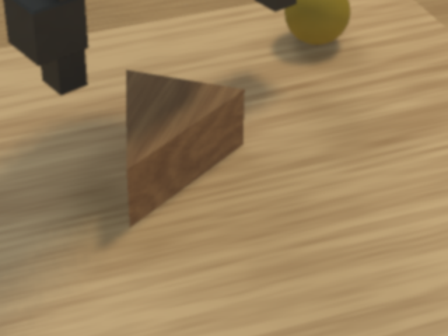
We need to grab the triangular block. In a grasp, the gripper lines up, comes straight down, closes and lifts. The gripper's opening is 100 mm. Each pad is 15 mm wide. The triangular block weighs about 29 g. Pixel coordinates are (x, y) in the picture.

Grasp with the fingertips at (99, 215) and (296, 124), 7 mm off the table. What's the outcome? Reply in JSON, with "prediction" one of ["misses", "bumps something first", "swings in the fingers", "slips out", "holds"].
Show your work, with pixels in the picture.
Way in: clear.
The fingers overlap it by 21 mm from their tips.
Width at the pads: 24 mm
Once gripped, the pads press on it about 20° from head-on.
Weight: about 29 g
Center of mass: (167, 135), 22 mm horizontally from the middle of where it's gripped
The pads can hold that.
Answer: {"prediction": "holds"}
